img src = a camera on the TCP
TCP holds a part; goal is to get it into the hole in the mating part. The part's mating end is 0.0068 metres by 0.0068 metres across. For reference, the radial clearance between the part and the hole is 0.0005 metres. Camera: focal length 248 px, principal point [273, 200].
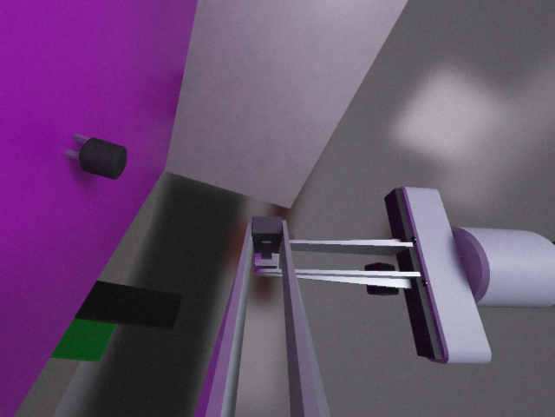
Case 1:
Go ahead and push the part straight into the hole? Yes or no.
Yes. It's lined up and straight, so push it straight in.
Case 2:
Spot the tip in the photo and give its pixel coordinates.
[266, 252]
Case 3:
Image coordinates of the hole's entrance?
[266, 254]
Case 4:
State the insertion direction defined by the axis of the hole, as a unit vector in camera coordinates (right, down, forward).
[-0.03, 0.45, 0.89]
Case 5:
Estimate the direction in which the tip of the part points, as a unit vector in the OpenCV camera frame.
[-0.03, 0.45, 0.89]
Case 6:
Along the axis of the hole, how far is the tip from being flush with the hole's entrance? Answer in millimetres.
Unclear from nearly end-on: probably 0 to 12 mm. A side view would settle it.
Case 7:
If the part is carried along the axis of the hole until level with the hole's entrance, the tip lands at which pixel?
[266, 254]
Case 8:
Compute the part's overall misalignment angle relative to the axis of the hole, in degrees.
0°
